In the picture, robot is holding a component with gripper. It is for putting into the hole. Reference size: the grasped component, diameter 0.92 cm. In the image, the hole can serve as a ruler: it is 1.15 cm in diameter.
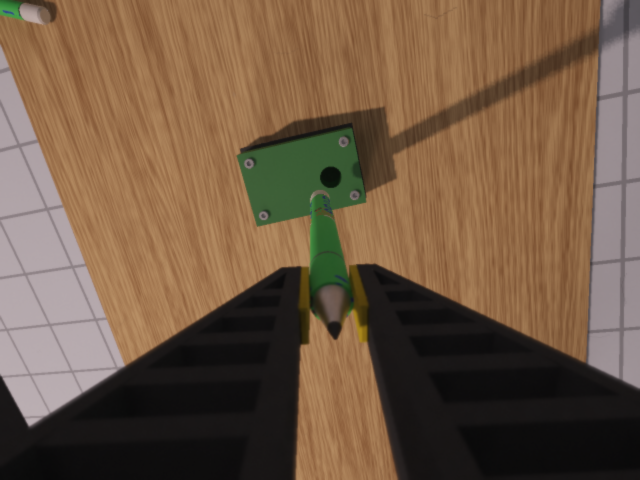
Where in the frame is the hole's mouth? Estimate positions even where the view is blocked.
(330, 177)
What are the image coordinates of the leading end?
(320, 198)
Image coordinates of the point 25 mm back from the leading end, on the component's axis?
(321, 209)
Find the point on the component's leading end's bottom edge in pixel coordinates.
(320, 206)
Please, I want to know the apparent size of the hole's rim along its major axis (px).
22
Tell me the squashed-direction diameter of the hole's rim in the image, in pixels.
22
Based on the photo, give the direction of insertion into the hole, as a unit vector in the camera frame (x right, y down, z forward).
[-0.01, -0.30, 0.95]
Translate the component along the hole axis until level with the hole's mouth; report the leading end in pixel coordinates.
(320, 191)
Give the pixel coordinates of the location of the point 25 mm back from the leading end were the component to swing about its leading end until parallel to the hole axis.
(319, 210)
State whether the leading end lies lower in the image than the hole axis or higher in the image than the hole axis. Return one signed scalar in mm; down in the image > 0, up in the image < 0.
7.6
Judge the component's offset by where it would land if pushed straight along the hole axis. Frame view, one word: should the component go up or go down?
up
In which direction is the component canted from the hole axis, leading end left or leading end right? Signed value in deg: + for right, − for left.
-1
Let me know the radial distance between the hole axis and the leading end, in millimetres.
9.5
